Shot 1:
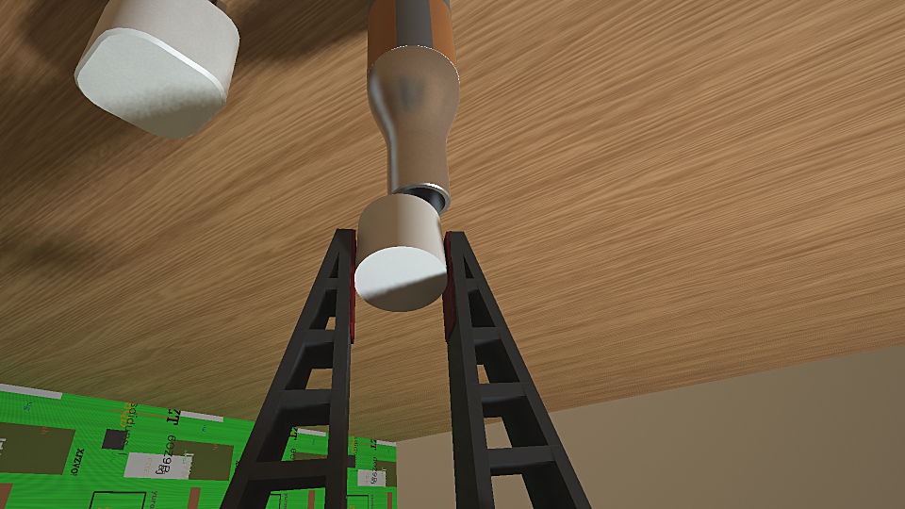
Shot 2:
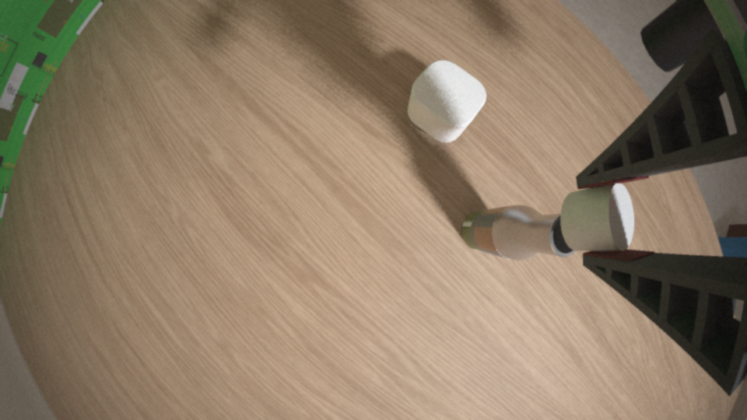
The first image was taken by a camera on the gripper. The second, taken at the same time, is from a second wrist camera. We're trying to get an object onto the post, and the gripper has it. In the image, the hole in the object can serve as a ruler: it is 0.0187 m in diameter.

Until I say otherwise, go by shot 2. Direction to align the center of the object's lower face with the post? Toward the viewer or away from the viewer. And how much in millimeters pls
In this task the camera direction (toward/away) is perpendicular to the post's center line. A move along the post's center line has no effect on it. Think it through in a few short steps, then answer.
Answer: Shot 2: leading end at x=576, y=221, post at x=566, y=235
Shot 1: leading end at x=399, y=226, post at x=419, y=203
Let g be the gap along the axis, d the offset away from shot 2's camera, and s the offset downward in shot 2
s ≈ -5.6 mm
In shot 2 it looks 3.7 mm out along the axis: 0.6 g + 0.8 d + 0.03 s = 3.7
In shot 1 it looks 6.1 mm out along the axis: 0.81 g - 0.57 d + 0.15 s = 6.1
Solving: g = 7.8 mm, d = -1.0 mm
Answer: Away, 1.0 mm
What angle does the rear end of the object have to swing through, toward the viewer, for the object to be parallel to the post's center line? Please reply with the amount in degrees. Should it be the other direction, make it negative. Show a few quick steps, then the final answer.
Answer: If it were straight, the object would be seen about 39° from end-on
It's seen about 56° from end-on
Its rear end leans 56 - 39 = 17° away from the viewer, so its leading end points toward the viewer
Answer: +17
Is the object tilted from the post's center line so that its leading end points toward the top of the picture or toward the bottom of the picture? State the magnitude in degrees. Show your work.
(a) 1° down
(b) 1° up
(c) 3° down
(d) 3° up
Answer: Leading end at x=576, y=221
20 mm back along its center line: x=620, y=216
If it were straight, that would be at x=611, y=220
The difference has a component of 3.7 px toward the top of the picture
At about 3.04 px/mm, that's 3.7 / 3.04 = 1.2 mm
Its rear end leans asin(1.2 / 20) = 3° that way, so its leading end points toward the bottom of the picture
Answer: c
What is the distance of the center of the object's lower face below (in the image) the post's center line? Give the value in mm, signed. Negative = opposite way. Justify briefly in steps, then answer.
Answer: Leading end at x=576, y=221, post at x=566, y=235
Gap along the axis ≈ 7.9 mm
Pushed straight on, it lands at x=565, y=221
Its miss has a component of 13.8 px toward the top of the picture
Scale that way ≈ 2.47 px/mm
Offset = 13.8 / 2.47 = 5.6 mm
Answer: -5.6
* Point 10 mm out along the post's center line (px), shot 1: x=420, y=233
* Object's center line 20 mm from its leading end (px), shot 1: x=401, y=278
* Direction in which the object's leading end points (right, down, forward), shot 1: [-0.10, -0.67, 0.74]
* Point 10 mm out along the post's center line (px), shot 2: x=581, y=236
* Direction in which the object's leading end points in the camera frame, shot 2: [-0.25, 0.09, 0.96]
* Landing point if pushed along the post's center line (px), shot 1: x=399, y=203
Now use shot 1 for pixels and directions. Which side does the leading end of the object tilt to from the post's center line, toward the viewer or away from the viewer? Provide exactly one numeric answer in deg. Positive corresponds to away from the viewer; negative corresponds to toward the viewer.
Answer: +17
